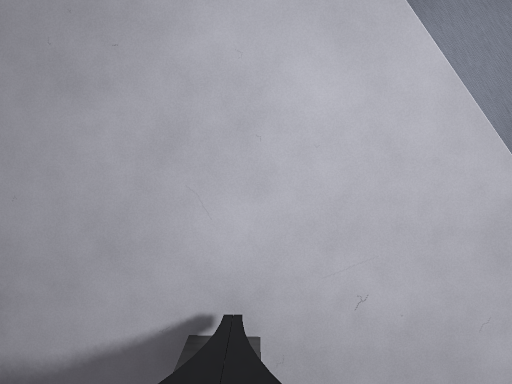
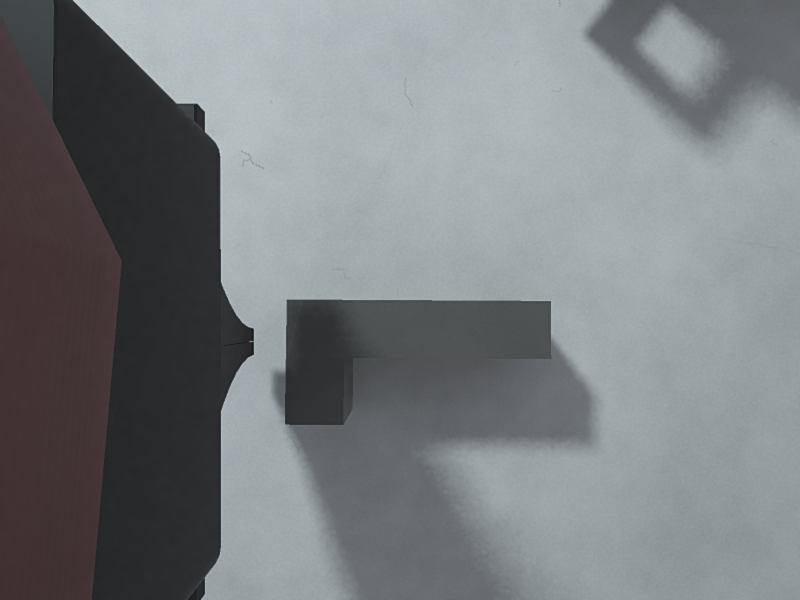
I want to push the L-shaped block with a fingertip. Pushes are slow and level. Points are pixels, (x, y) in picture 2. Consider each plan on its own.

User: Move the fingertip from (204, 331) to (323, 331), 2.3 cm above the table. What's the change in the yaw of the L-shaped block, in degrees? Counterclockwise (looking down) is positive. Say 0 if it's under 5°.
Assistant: 0

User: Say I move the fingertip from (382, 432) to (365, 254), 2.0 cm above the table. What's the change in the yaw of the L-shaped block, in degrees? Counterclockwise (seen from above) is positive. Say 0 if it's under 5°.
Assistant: -40

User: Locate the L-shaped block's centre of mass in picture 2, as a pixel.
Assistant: (398, 340)
